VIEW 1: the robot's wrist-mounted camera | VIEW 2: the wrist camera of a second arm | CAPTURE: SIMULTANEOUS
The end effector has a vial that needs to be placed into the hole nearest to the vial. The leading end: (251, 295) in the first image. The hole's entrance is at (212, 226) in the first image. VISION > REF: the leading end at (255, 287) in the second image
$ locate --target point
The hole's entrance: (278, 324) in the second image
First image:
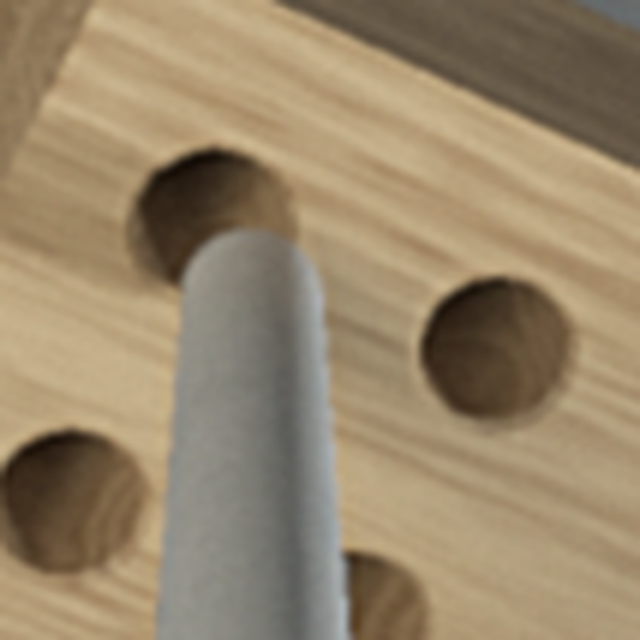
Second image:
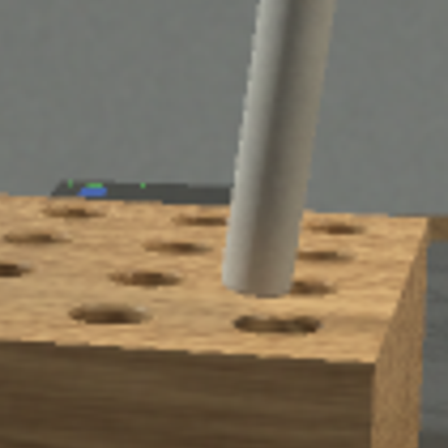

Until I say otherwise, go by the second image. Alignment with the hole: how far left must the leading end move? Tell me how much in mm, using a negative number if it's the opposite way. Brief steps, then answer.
Leading end at (255, 287), hole at (278, 324)
Gap along the axis ≈ 5.5 mm
Pushed straight in, it lands at (254, 319)
Its miss has a component of 23.4 px left
Scale that way ≈ 5.97 px/mm
Offset = 23.4 / 5.97 = 3.9 mm
=> -3.9
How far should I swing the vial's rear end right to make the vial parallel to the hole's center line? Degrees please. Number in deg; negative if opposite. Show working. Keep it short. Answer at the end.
Leading end at (255, 287)
30 mm back along its center line: (281, 113)
If it were straight, that would be at (259, 108)
The difference has a component of 22.2 px right
At about 6.16 px/mm, that's 22.2 / 6.16 = 3.6 mm
Its rear end leans asin(3.6 / 30) = 7° that way, so its leading end points left
=> -7
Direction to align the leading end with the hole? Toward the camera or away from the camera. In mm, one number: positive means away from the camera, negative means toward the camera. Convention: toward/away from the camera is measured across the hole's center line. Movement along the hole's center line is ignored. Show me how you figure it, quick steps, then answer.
The second image: leading end at (255, 287), hole at (278, 324)
The first image: leading end at (251, 295), hole at (212, 226)
Let g be the gap along the axis, d the offset away from the second image's camera, and s the offset to the right in the second image
s ≈ -3.9 mm
In the second image it looks 6.0 mm out along the axis: 0.97 g + 0.25 d = 6.0
In the first image it looks 6.0 mm out along the axis: 0.43 g + 0.8 d - 0.42 s = 6.0
Solving: g = 5.5 mm, d = 2.5 mm
=> -2.5
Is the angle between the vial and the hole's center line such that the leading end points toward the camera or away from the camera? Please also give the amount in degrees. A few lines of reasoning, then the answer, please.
If it were straight, the vial would be seen about 77° from end-on
It's seen about 73° from end-on
Its rear end leans 77 - 73 = 4° toward the camera, so its leading end points away from the camera
=> away, 4°
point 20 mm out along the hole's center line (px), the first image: (231, 339)
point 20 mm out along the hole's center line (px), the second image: (281, 206)
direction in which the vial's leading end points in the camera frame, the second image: [-0.16, 0.93, 0.33]
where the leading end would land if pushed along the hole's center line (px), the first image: (245, 265)
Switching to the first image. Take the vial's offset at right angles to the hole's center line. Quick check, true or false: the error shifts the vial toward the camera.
False
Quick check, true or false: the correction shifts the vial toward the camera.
True
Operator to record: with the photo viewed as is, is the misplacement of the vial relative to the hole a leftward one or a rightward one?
Rightward
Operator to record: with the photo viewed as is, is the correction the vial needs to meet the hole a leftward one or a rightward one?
Leftward
